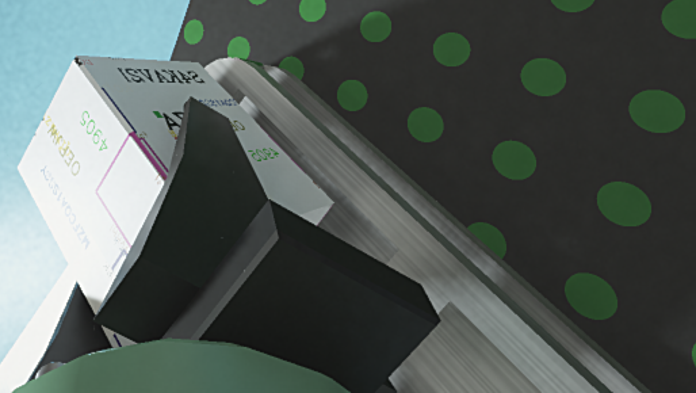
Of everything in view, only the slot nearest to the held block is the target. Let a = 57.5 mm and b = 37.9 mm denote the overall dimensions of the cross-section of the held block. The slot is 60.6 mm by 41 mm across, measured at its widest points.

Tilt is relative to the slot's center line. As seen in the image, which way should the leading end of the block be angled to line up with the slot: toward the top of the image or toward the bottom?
bottom

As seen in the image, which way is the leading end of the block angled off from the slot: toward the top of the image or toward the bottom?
top

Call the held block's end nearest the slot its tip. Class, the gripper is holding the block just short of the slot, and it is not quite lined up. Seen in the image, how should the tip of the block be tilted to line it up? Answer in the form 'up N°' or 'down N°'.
down 3.0°

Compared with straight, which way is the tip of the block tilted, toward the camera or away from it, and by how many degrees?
Toward the camera, 4.1°

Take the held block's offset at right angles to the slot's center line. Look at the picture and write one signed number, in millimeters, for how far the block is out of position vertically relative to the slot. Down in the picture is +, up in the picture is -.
-12 mm

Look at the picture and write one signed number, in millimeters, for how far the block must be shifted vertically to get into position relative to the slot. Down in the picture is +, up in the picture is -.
+12 mm

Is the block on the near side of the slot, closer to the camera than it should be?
No

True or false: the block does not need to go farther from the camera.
True

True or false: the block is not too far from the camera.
False
